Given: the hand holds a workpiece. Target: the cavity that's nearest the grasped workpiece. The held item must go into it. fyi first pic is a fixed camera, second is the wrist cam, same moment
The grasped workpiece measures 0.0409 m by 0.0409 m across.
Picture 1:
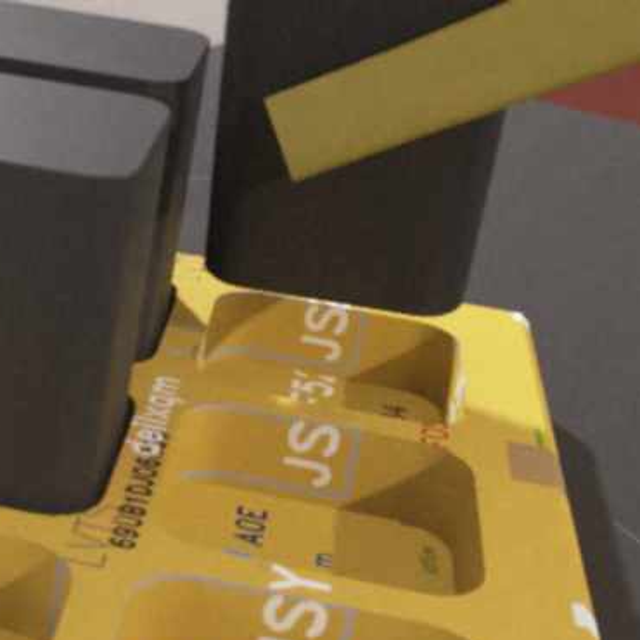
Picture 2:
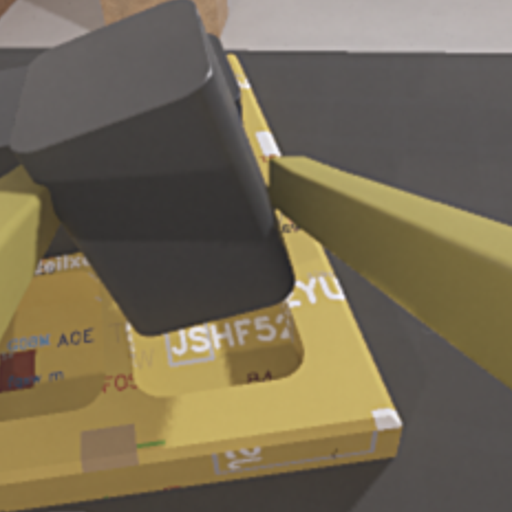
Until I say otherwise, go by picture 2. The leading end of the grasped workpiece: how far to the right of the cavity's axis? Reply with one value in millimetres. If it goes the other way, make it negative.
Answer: 1.4
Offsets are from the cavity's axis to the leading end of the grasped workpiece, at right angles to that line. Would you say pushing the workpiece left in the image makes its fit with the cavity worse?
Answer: No
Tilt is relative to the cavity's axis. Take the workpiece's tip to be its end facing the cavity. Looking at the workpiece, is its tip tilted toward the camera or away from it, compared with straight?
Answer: toward
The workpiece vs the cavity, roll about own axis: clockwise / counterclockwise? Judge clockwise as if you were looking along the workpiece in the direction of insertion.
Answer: clockwise
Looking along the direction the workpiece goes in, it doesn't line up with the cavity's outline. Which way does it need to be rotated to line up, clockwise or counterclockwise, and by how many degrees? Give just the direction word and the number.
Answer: counterclockwise 3
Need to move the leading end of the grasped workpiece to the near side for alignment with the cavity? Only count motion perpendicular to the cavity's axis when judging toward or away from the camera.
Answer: yes
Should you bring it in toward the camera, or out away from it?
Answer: In toward the camera
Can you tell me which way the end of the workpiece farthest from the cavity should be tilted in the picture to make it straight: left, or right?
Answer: Right
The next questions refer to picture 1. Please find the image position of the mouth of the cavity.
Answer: (333, 352)
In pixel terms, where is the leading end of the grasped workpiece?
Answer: (342, 234)
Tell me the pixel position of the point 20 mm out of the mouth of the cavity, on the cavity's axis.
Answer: (357, 241)
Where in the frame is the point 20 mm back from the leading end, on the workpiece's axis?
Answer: (359, 125)
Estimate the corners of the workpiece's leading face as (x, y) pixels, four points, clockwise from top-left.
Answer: (242, 157), (477, 191), (460, 325), (196, 281)
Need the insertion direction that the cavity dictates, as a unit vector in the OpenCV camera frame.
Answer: [-0.11, 0.89, 0.45]
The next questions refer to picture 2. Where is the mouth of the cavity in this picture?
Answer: (206, 312)
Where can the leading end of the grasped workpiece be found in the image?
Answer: (203, 255)
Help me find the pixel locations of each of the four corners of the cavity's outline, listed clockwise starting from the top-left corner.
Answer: (120, 263), (265, 238), (313, 374), (133, 401)
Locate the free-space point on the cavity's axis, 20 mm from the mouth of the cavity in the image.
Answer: (199, 264)
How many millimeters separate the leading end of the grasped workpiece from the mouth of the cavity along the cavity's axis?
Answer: 20.2 mm
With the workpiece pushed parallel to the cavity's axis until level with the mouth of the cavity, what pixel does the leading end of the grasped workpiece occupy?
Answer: (210, 303)
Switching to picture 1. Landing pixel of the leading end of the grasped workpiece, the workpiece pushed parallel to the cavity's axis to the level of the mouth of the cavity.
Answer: (319, 345)
